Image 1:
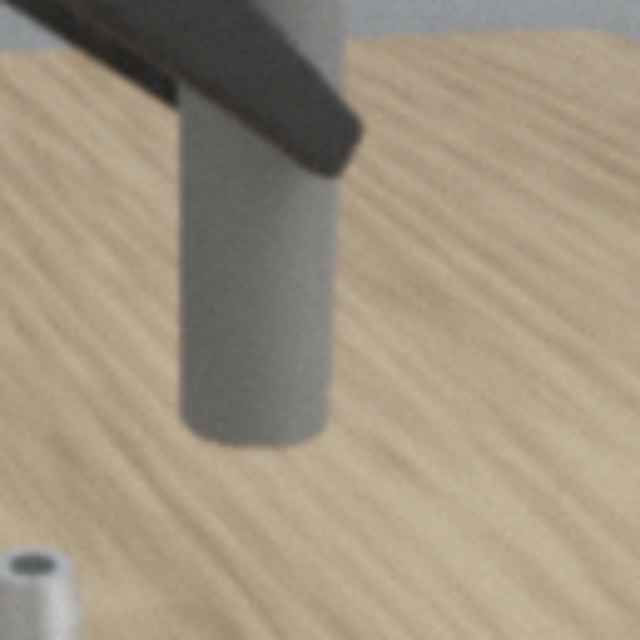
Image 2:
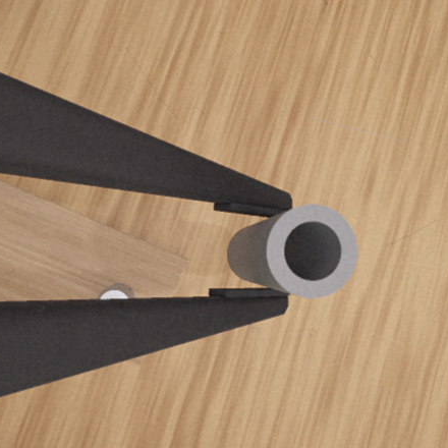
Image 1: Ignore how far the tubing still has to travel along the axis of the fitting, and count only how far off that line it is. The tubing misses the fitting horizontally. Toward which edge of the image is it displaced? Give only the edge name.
right

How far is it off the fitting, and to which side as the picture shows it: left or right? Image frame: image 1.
19 mm to the right

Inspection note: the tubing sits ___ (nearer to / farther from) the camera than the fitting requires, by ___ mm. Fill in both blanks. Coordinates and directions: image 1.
Farther from, 27 mm

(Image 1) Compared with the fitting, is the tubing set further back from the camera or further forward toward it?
Further back
